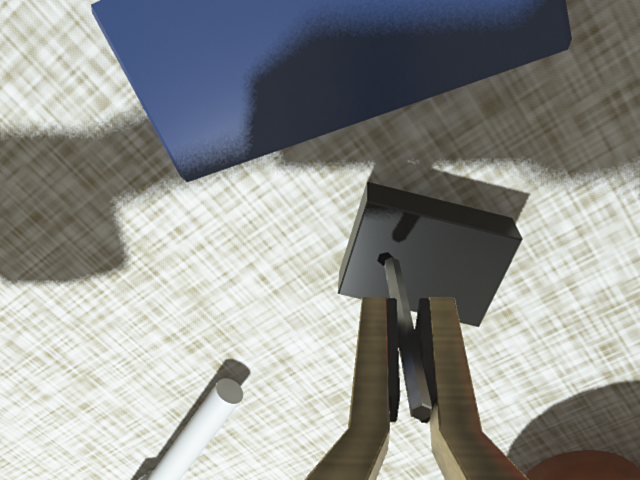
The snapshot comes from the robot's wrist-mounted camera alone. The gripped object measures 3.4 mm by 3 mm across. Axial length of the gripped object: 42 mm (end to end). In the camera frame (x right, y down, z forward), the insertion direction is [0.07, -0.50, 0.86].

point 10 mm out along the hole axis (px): [386, 284]
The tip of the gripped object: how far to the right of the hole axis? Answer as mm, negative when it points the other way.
1.3
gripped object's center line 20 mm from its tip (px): [402, 320]
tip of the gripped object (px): [391, 263]
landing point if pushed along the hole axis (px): [390, 250]
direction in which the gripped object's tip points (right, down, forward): [0.02, -0.46, 0.89]
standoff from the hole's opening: 5.5 mm
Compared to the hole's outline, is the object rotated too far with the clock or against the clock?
against
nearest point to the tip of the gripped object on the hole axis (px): [386, 272]
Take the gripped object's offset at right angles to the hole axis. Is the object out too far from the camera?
No
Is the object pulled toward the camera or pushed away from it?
pulled
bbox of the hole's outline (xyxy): [377, 252, 393, 265]
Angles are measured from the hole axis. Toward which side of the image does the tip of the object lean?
Left
